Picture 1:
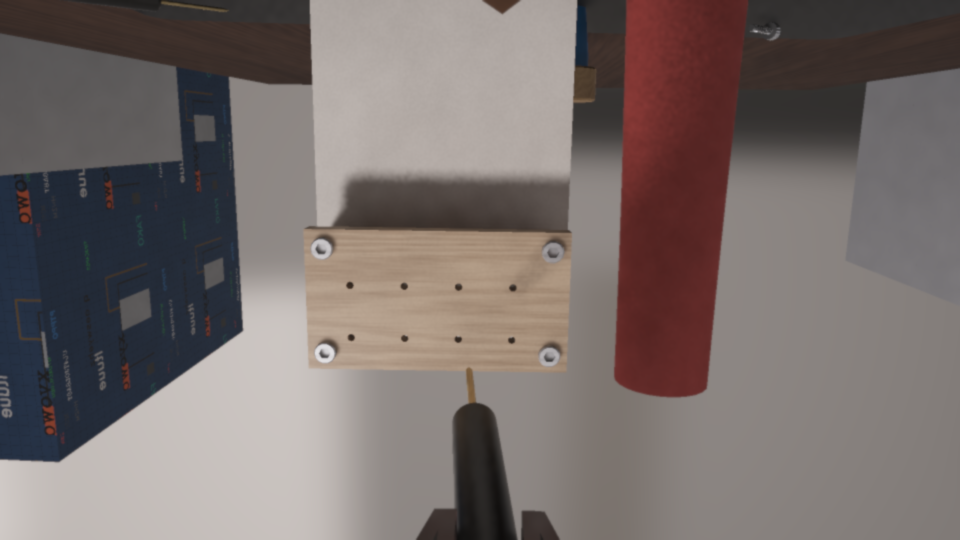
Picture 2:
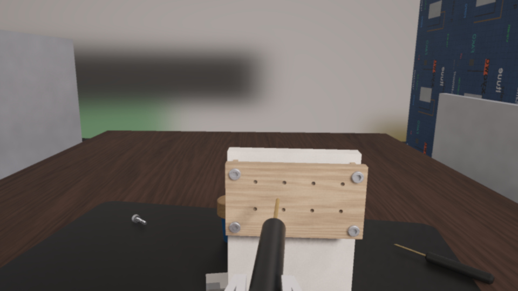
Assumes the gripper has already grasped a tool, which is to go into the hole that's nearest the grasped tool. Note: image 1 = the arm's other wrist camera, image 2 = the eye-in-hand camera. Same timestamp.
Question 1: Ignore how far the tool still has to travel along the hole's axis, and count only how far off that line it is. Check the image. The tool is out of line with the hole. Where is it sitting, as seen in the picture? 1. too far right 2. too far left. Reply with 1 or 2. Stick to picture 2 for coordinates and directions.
2
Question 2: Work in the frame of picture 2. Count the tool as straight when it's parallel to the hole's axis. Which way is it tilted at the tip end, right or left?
right
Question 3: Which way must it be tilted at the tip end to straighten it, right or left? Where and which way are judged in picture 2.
left
